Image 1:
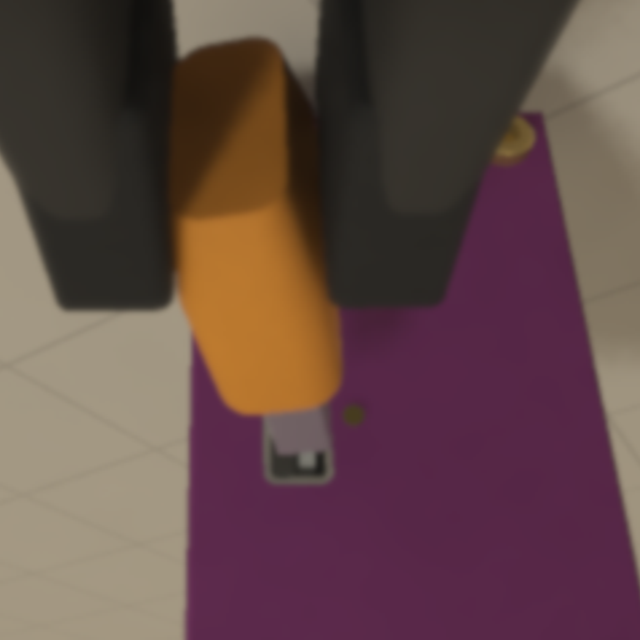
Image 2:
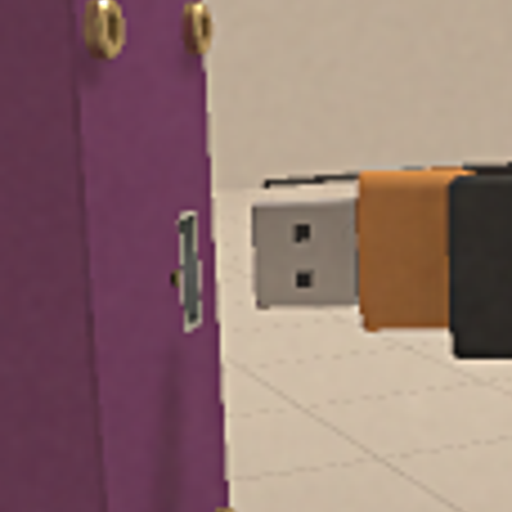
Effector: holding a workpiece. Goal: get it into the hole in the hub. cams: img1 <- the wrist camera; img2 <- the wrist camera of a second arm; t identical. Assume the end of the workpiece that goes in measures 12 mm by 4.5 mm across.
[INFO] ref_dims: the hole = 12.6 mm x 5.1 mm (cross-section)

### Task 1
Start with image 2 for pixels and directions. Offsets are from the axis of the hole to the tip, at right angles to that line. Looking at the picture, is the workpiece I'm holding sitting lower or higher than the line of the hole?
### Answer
higher
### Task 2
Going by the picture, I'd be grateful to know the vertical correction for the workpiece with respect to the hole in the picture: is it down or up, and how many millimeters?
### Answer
Down, 2 mm
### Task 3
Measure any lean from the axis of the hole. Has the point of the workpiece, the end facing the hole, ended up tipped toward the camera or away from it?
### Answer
Toward the camera
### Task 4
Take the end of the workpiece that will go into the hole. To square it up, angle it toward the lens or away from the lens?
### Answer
Away from the lens
